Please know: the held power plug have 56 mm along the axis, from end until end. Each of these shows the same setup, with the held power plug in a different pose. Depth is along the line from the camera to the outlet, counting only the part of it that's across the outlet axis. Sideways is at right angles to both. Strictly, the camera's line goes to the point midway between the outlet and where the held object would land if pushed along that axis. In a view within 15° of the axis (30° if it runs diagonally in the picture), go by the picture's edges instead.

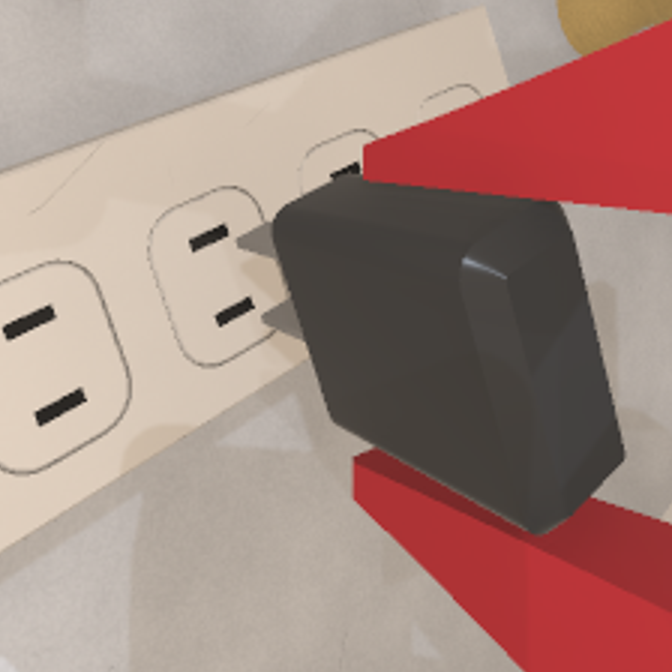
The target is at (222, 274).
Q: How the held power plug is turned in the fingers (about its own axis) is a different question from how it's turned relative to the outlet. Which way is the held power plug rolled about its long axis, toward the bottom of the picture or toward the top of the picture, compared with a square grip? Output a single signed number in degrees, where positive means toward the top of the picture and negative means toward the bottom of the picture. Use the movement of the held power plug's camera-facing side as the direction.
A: -22
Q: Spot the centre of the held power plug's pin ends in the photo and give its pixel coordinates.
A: (265, 271)

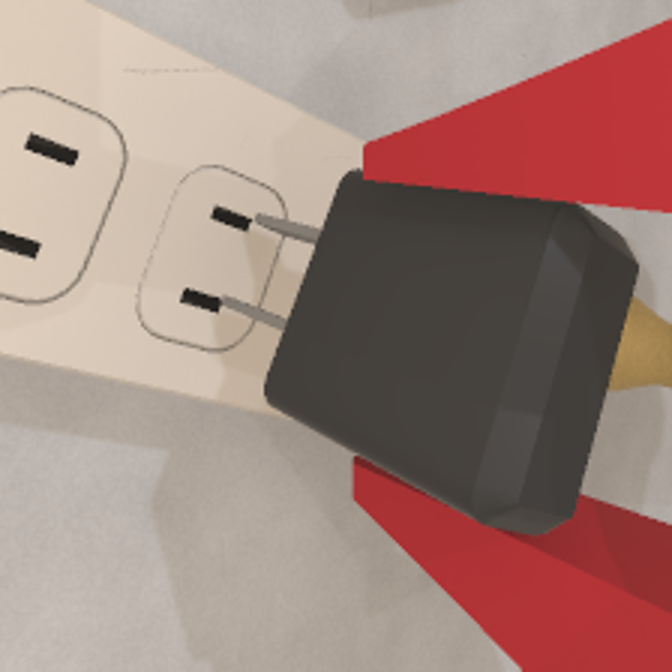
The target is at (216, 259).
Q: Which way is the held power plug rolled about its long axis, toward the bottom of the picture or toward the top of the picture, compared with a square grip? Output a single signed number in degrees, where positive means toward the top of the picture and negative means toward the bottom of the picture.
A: 23
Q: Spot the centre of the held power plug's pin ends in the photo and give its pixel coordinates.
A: (253, 264)

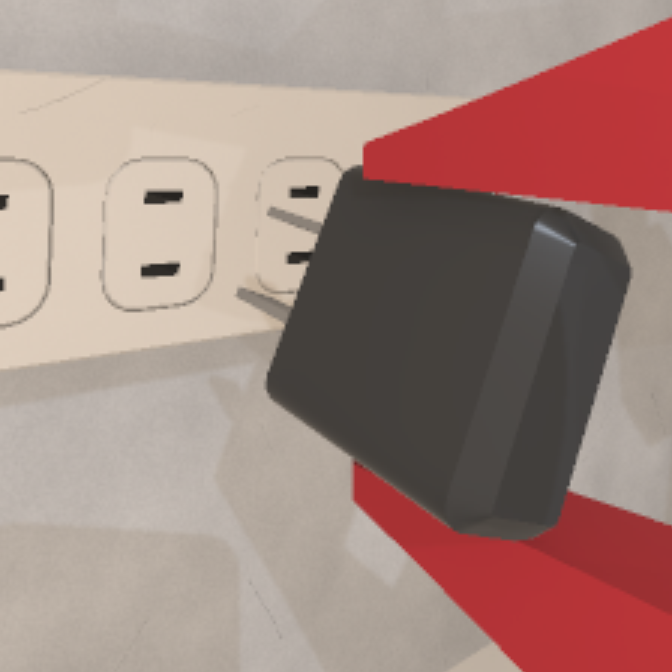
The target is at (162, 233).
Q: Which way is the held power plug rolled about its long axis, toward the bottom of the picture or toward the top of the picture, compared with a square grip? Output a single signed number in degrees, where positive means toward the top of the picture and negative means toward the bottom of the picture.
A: 20
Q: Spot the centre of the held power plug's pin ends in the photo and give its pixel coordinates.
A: (268, 256)

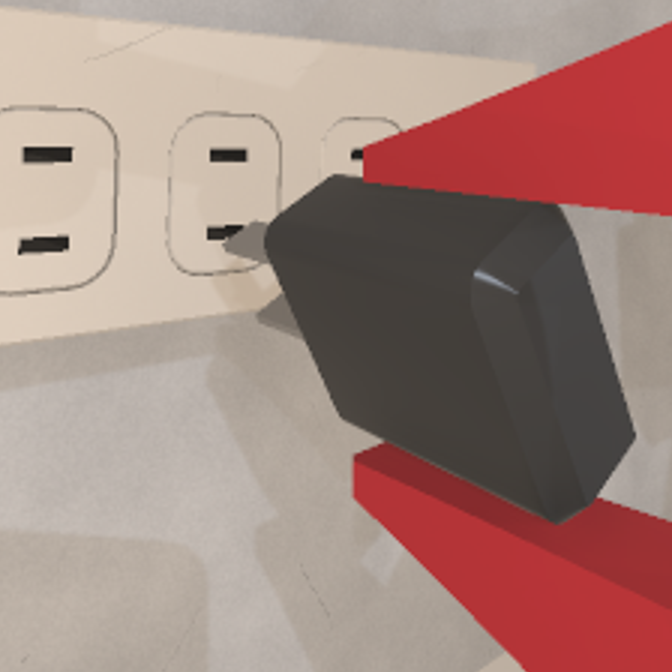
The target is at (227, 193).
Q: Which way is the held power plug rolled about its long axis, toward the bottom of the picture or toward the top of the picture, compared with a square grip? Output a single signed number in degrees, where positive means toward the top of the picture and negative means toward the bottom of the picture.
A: -30
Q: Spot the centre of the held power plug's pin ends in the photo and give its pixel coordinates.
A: (255, 271)

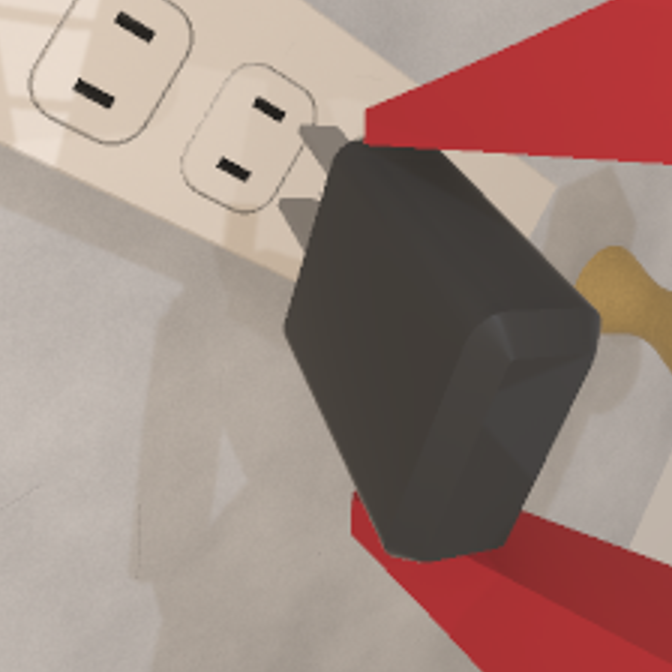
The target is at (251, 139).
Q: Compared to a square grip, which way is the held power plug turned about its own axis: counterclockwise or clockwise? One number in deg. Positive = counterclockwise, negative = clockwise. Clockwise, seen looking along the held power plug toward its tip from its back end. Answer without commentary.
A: -3
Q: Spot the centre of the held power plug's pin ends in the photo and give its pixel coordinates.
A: (307, 165)

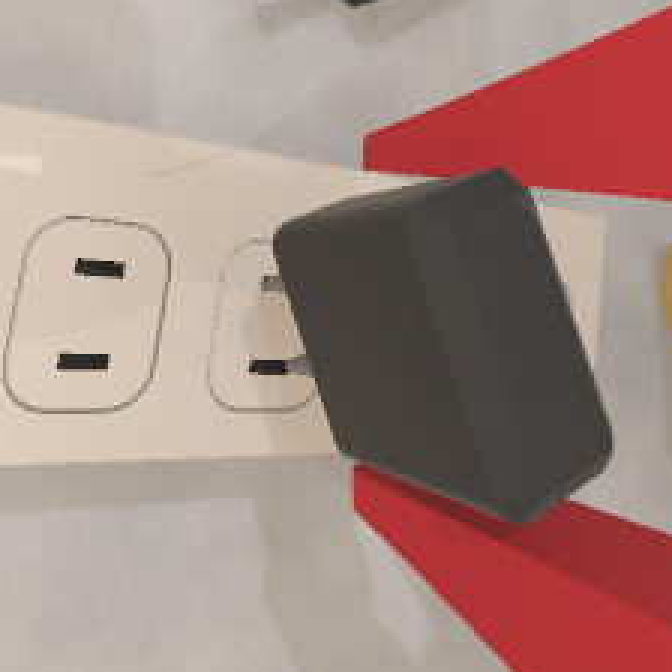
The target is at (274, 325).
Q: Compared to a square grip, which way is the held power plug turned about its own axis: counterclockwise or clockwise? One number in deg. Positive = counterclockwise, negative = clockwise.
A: 17
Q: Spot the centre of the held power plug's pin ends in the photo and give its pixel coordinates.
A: (290, 318)

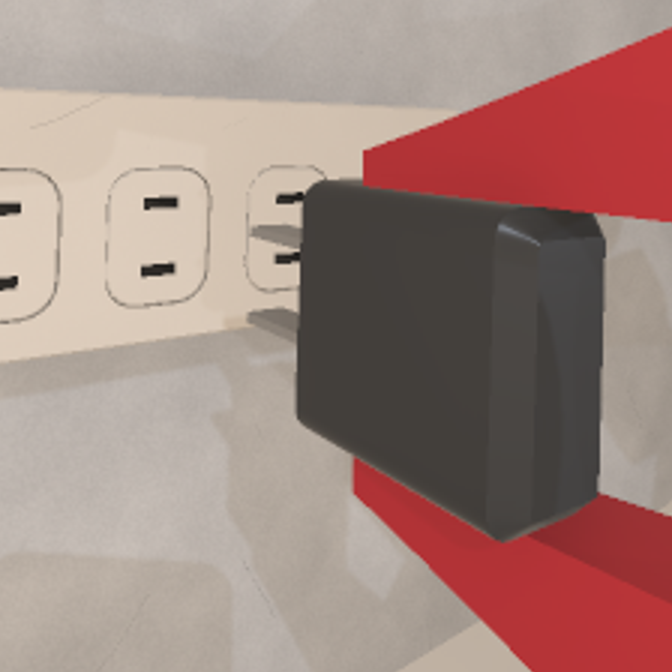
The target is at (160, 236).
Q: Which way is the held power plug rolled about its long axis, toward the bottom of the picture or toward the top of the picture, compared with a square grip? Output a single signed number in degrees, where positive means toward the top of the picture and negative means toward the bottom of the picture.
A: 0
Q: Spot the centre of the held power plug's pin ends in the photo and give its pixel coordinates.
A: (265, 271)

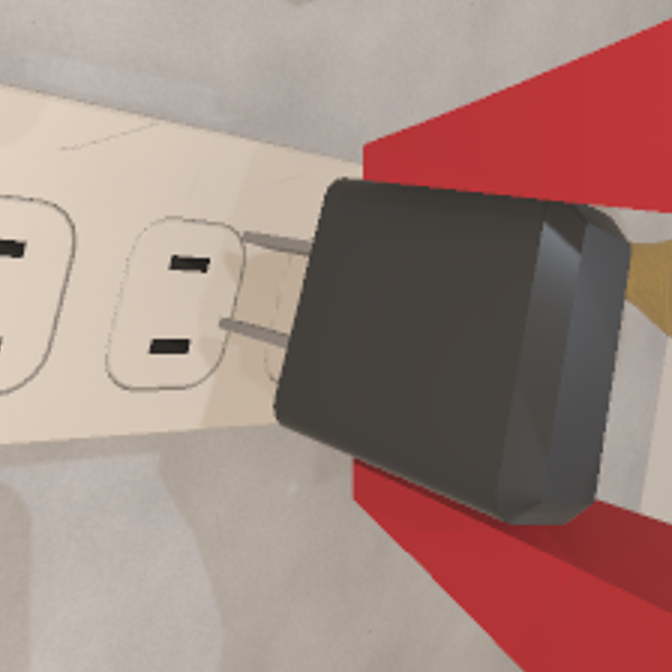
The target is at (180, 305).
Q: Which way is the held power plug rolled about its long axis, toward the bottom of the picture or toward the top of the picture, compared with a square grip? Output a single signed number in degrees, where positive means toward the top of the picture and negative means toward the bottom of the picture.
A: 18
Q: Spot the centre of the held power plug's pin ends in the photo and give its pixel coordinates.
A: (246, 282)
